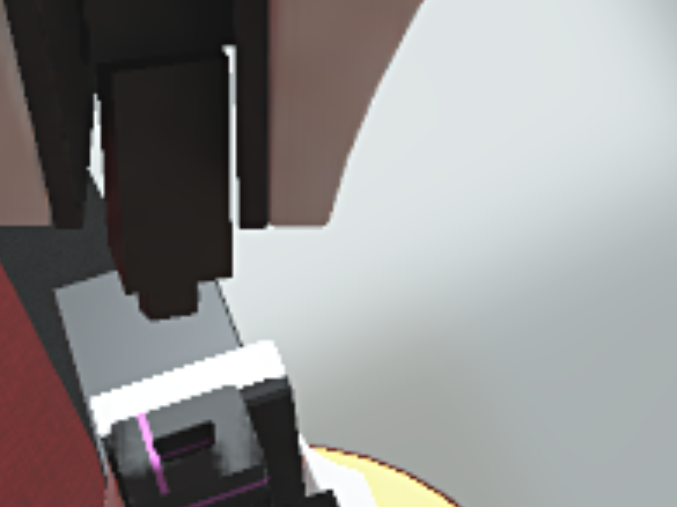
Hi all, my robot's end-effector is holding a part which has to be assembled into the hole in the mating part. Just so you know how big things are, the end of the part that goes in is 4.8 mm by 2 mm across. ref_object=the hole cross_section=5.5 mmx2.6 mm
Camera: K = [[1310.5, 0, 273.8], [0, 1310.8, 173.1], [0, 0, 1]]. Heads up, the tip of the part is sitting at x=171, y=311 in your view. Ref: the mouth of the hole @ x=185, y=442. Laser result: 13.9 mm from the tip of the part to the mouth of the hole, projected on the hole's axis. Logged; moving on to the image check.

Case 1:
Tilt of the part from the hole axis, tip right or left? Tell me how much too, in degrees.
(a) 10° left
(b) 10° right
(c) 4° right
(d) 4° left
a

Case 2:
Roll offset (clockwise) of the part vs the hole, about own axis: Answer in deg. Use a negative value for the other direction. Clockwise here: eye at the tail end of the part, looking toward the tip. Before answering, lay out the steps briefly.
Across its tip, its midline runs from x=141, y=316 to x=200, y=306
Matched to the hole, that would run from x=141, y=316 to x=200, y=305
So it's rolled about 1° clockwise
So: 1

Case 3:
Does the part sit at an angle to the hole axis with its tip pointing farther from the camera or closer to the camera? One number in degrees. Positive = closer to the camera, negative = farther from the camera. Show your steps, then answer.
Tip at x=171, y=311
20 mm back along its center line: x=161, y=80
If it were straight, that would be at x=123, y=124
The difference has a component of 42.4 px farther from the camera
At about 9.56 px/mm, that's 42.4 / 9.56 = 4.4 mm
Its tail end leans asin(4.4 / 20) = 13° that way, so its tip points closer to the camera
So: 13

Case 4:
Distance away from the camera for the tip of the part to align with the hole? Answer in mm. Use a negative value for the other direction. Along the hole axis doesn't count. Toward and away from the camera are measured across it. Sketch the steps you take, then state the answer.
Tip at x=171, y=311, hole at x=185, y=442
Gap along the axis ≈ 13.9 mm
Pushed straight in, it lands at x=197, y=413
Its miss has a component of 25.1 px farther from the camera
Scale that way ≈ 9.81 px/mm
Offset = 25.1 / 9.81 = 2.6 mm
So: -2.6

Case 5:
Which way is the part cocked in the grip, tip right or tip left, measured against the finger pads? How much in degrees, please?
0°
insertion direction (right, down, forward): [0.10, 0.70, 0.71]
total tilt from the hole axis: 16°
